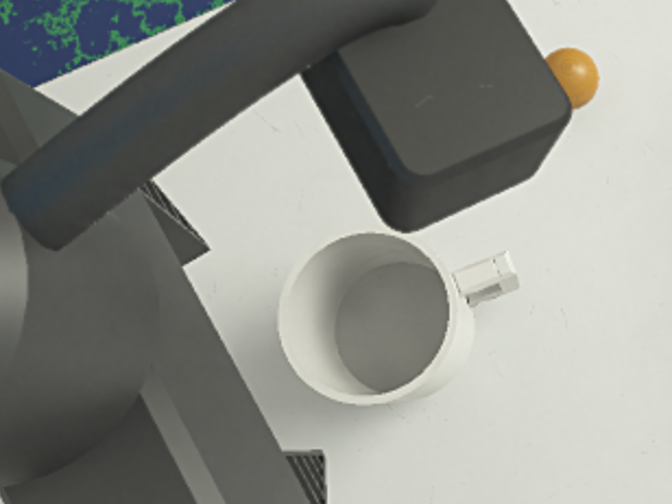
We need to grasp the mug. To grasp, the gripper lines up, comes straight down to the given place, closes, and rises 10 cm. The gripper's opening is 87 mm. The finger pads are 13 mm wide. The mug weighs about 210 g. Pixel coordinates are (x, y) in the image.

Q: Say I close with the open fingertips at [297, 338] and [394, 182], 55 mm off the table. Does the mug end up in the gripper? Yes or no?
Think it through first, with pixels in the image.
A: Way in: a finger hits the mug at [284, 347].
Answer: No
